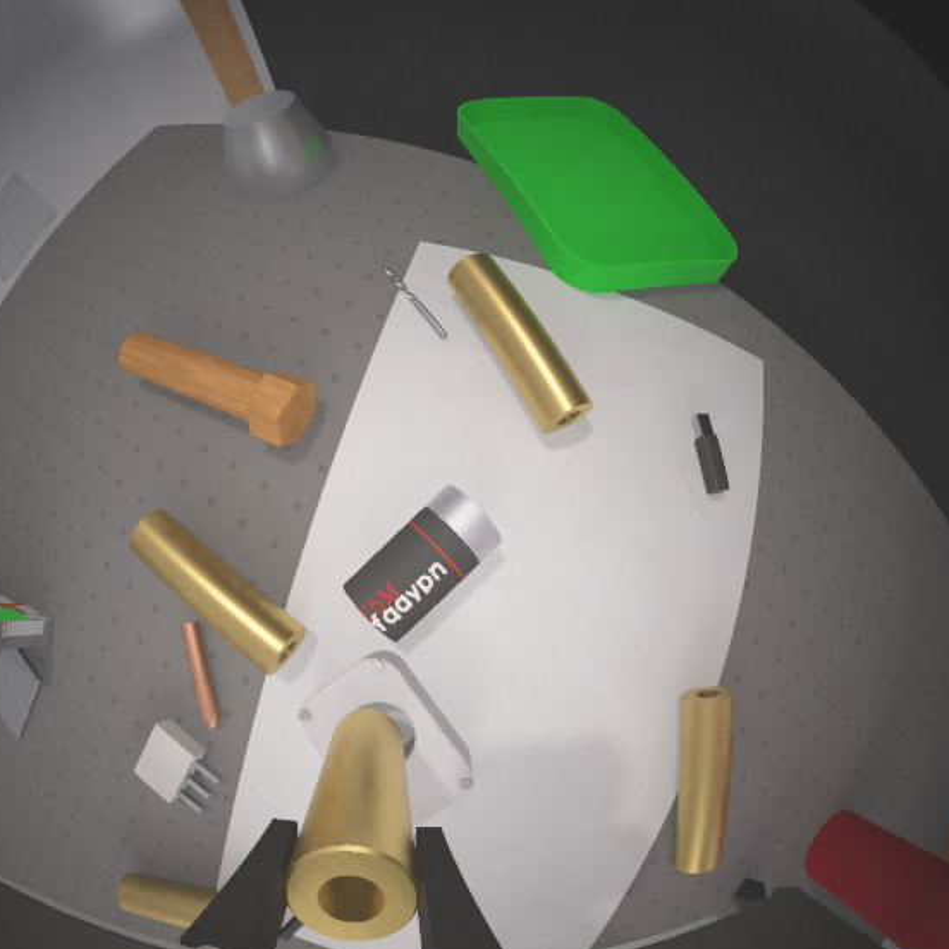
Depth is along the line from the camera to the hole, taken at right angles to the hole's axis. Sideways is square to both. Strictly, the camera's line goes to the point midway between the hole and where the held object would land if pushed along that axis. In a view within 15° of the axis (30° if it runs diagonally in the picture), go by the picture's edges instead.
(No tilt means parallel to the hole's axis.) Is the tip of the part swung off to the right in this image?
No.

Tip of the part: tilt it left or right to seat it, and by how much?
Right by 8°

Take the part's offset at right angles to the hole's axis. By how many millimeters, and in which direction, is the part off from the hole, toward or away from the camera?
1.8 mm away from the camera

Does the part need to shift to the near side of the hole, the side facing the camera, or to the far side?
near

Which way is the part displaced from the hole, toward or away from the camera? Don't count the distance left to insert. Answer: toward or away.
away

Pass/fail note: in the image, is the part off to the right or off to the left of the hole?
Off to the left

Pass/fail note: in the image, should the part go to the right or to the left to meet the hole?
To the right
